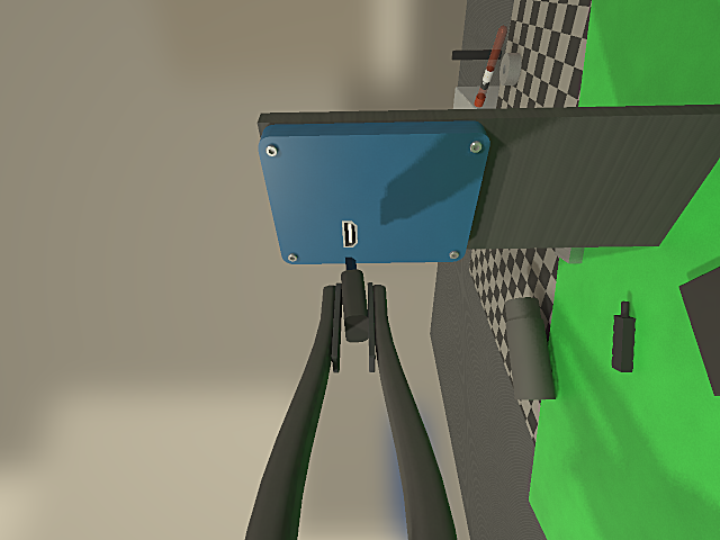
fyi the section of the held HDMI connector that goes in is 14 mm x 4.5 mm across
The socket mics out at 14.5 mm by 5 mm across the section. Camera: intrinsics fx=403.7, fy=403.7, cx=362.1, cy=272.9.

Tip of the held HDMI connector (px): (351, 268)
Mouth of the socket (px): (350, 234)
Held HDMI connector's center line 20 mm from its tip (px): (354, 303)
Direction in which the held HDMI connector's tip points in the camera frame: [-0.09, -0.72, 0.69]
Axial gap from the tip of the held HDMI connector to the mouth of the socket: 22.6 mm
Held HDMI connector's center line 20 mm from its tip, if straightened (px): (350, 303)
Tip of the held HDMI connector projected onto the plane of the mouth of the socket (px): (351, 234)
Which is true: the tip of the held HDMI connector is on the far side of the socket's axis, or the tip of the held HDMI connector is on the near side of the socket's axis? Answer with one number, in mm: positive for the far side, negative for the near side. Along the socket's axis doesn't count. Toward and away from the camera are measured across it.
-0.3
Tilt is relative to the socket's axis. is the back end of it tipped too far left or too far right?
right
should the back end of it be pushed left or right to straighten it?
left
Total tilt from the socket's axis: 5 degrees
